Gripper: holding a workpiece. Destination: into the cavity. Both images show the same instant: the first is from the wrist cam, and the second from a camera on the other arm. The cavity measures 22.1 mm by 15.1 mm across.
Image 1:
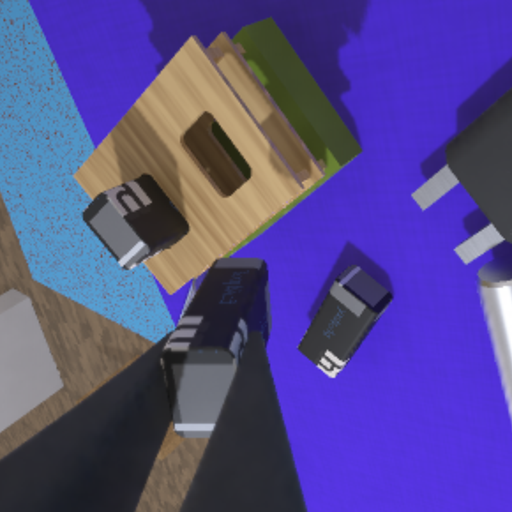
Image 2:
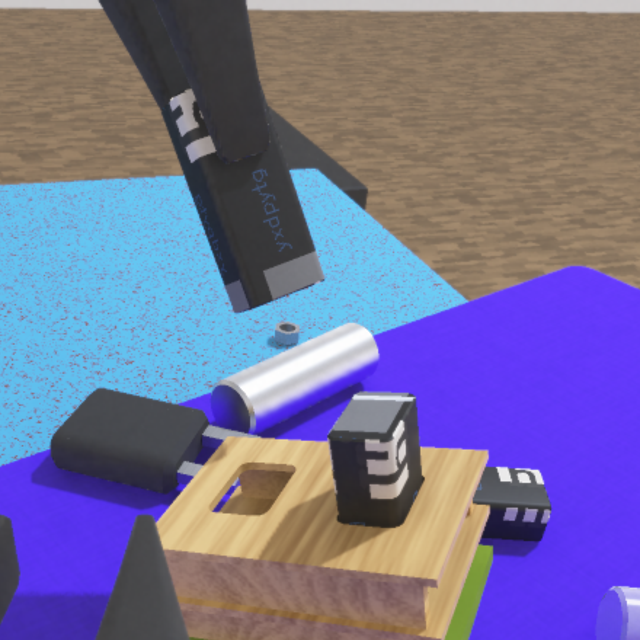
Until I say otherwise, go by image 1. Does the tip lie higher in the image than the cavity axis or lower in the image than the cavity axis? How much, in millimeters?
lower, 35.4 mm
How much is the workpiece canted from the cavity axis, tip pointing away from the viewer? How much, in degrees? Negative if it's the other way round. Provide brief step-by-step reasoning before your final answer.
Tip at x=243, y=295
30 mm back along its center line: x=221, y=351
If it were straight, that would be at x=176, y=350
The difference has a component of 30.7 px toward the viewer
At about 3.27 px/mm, that's 30.7 / 3.27 = 9.4 mm
Its rear end leans asin(9.4 / 30) = 18° that way, so its tip points away from the viewer
Final answer: 18
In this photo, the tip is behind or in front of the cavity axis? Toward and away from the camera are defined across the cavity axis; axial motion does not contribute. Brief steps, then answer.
Image 1: tip at x=243, y=295, cavity at x=215, y=156
Image 2: tip at x=279, y=297, cavity at x=253, y=487
Let g be the gap along the axis, d the offset away from image 1's camera, and s the offset downward in image 1
s ≈ 35.4 mm
In image 1 it looks 8.6 mm out along the axis: 0.58 g + 0.81 d - 0.13 s = 8.6
In image 2 it looks 43.8 mm out along the axis: 0.86 g - 0.3 d + 0.41 s = 43.8
Solving: g = 31.8 mm, d = -6.5 mm
Final answer: in front
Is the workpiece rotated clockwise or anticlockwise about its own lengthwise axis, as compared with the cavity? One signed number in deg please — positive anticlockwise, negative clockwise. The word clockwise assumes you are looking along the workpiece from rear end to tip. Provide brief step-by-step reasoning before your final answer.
Across its tip, its midline runs from x=218, y=295 to x=268, y=295
Matched to the cavity, that would run from x=225, y=310 to x=261, y=281
So it's rolled about 38° clockwise
Final answer: -38
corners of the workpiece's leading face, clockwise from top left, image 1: x=213, y=259, x=265, y=259, x=271, y=330, x=222, y=330
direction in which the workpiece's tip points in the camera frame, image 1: [0.00, -0.50, 0.87]
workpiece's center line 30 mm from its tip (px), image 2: x=236, y=171
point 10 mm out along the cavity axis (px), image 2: x=245, y=450
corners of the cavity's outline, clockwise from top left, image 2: x=242, y=461, x=299, y=465, x=264, y=516, x=204, y=511
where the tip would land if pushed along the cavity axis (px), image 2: x=298, y=414
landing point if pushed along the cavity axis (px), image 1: x=295, y=253
